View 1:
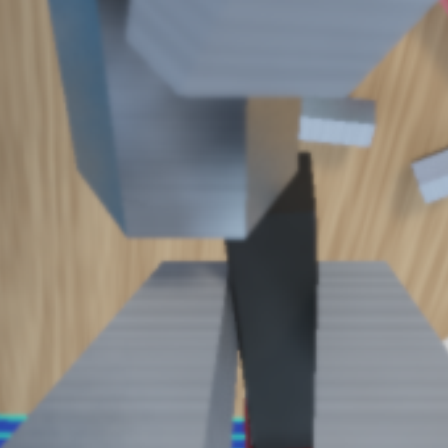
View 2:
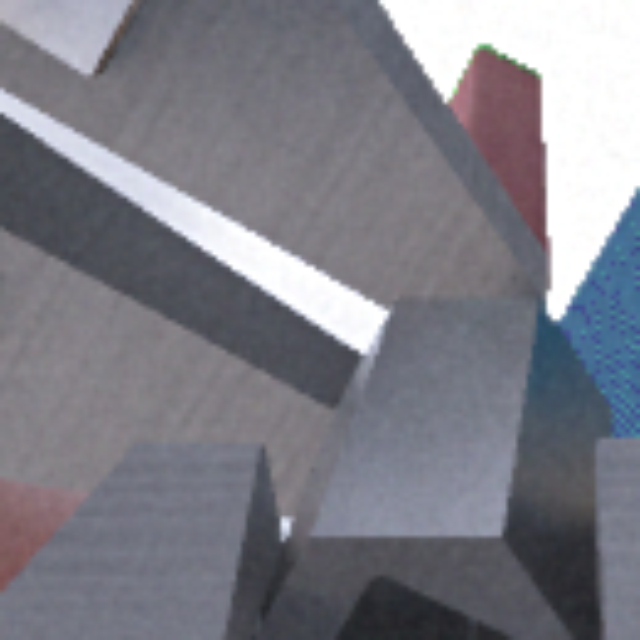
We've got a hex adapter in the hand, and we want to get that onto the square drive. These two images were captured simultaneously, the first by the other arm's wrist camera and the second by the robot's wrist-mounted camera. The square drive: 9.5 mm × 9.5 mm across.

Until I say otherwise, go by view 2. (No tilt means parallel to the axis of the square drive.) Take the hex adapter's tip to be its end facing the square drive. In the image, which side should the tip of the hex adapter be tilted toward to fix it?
Left
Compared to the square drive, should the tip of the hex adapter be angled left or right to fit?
Left.
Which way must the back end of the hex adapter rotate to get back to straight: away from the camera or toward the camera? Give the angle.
Toward the camera, 4°
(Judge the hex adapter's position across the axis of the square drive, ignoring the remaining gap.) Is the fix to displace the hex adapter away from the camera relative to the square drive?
Yes
